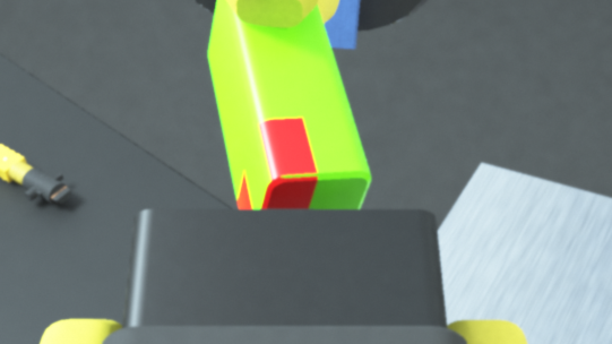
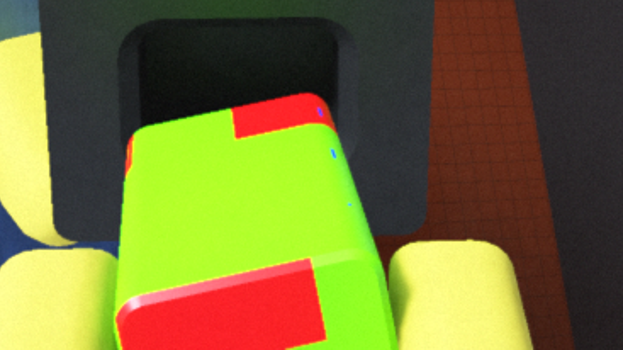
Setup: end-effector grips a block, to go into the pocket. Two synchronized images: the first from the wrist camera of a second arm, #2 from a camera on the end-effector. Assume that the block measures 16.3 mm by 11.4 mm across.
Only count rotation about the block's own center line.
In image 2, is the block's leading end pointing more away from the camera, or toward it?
Away
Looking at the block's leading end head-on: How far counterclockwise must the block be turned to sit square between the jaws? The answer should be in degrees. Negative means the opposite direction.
+11
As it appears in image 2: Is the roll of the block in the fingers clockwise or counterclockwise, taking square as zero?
Counterclockwise
